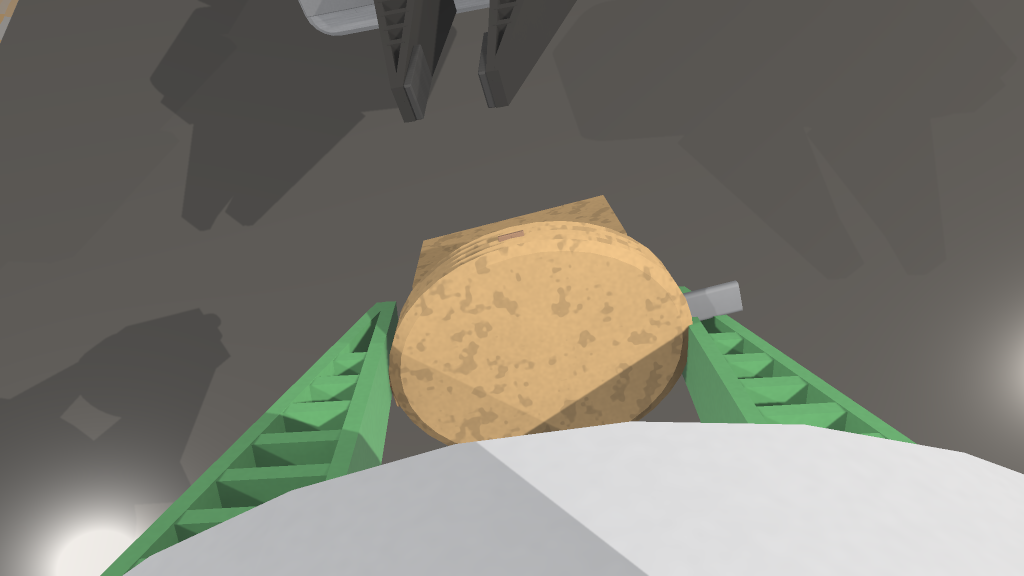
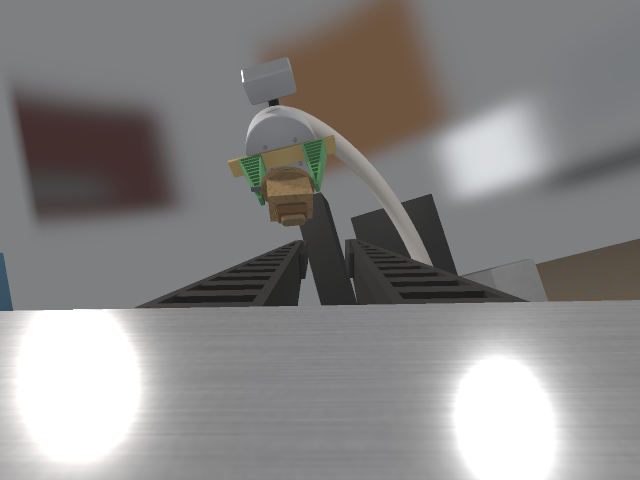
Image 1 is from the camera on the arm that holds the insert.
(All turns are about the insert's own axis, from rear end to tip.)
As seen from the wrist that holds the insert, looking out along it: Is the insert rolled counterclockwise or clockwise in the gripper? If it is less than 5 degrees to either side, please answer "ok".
counterclockwise
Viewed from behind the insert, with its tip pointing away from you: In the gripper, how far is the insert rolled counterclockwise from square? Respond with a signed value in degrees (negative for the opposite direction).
12
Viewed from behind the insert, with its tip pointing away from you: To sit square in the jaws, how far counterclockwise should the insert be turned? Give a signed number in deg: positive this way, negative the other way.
-12
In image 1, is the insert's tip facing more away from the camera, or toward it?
away
